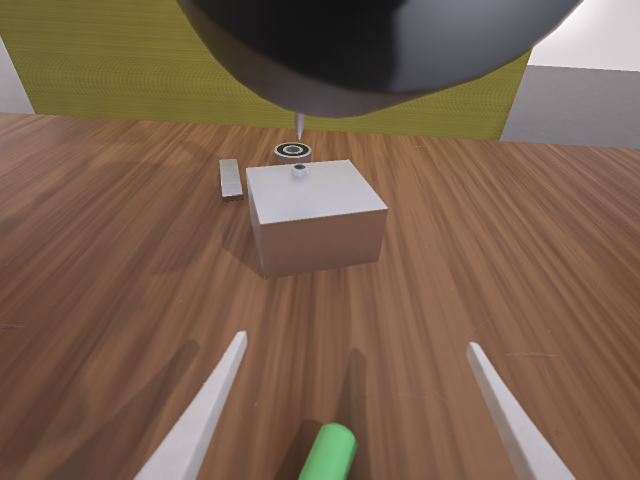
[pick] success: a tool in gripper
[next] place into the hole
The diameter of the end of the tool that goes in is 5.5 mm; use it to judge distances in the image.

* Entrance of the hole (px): x=299, y=166
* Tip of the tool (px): x=299, y=139
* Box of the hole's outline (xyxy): [294, 164, 305, 169]
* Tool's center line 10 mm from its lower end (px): x=299, y=121
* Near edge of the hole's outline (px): x=299, y=169
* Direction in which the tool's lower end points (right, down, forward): [-0.03, 0.84, 0.54]
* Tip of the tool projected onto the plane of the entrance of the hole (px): x=299, y=166
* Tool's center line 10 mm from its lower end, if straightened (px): x=299, y=121
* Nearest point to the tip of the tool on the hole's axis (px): x=299, y=139
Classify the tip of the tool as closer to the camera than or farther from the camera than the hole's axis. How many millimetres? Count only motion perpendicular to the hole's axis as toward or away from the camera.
0.0 mm
